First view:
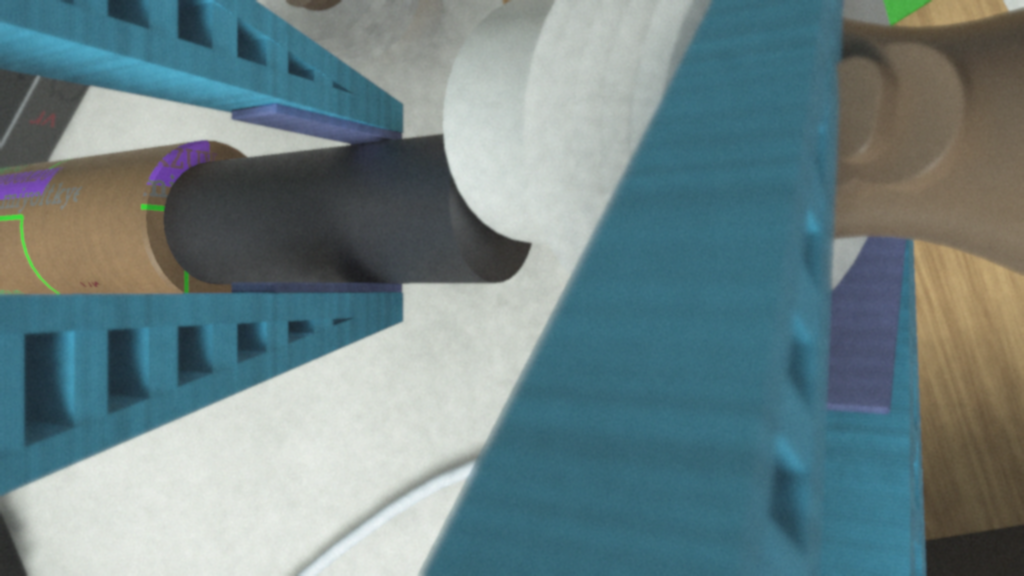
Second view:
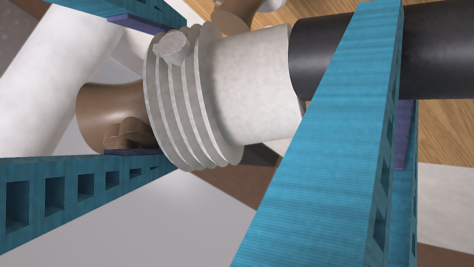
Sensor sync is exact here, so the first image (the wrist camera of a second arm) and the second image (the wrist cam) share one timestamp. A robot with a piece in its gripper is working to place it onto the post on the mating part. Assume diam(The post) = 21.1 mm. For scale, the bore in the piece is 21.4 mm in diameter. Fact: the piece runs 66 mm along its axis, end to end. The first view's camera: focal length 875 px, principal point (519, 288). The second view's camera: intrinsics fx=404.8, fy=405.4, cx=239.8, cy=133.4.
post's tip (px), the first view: (495, 206)
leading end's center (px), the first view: (541, 122)
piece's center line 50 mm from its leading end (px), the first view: (893, 133)
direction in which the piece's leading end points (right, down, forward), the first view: [-0.63, -0.17, 0.76]
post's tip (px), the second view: (304, 60)
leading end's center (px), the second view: (299, 79)
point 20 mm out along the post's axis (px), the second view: (238, 65)
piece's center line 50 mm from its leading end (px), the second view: (144, 109)
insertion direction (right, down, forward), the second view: [0.86, 0.03, -0.52]
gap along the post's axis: 6 mm
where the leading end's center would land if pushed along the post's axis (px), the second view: (319, 78)
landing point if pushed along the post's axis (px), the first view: (505, 126)
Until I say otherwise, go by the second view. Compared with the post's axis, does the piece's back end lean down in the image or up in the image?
down
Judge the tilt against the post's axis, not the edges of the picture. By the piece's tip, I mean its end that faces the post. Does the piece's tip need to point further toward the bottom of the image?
Yes
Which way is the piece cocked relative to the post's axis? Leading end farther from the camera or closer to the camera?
farther
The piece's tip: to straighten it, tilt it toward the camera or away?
Toward, by 19°.
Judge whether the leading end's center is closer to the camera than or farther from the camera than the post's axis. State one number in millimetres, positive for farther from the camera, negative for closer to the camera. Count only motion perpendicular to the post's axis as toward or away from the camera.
10
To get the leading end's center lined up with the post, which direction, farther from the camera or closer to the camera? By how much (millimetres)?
closer, 10 mm
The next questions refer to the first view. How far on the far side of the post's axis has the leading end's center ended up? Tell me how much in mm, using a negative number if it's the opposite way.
4
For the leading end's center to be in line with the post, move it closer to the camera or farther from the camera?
closer
